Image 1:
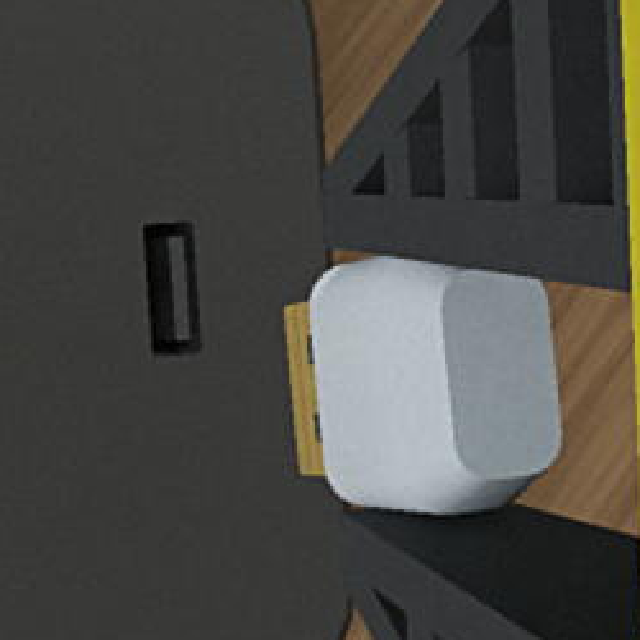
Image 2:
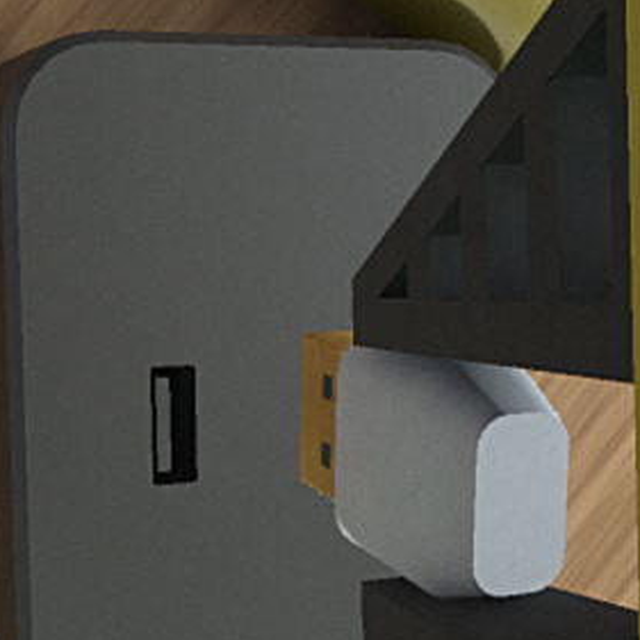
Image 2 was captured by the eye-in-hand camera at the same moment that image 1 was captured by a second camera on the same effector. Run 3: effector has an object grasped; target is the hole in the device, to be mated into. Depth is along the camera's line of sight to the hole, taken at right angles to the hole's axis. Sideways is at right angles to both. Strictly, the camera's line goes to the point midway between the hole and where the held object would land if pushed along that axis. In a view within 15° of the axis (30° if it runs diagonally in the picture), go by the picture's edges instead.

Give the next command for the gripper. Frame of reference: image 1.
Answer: Swing the object's back end 4° down in the image and 2° farther from the camera, pivoting on its tip. Move the object 6.9 mm up in the image. Then push it straight in.
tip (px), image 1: [320, 387]
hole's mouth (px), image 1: [172, 289]
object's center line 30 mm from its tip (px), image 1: [487, 373]
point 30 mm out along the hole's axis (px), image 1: [277, 290]
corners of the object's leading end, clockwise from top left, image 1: [282, 306], [342, 301], [358, 467], [298, 475]
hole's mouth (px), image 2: [174, 425]
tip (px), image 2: [325, 404]
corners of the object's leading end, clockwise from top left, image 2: [300, 331], [352, 329], [350, 475], [298, 480]
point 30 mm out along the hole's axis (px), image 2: [271, 470]
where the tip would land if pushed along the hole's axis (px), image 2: [180, 358]
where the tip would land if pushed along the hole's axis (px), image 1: [168, 364]
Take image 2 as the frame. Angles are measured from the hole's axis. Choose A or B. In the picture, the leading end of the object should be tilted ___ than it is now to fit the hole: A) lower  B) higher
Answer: A
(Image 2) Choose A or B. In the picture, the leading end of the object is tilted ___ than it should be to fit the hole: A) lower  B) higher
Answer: B
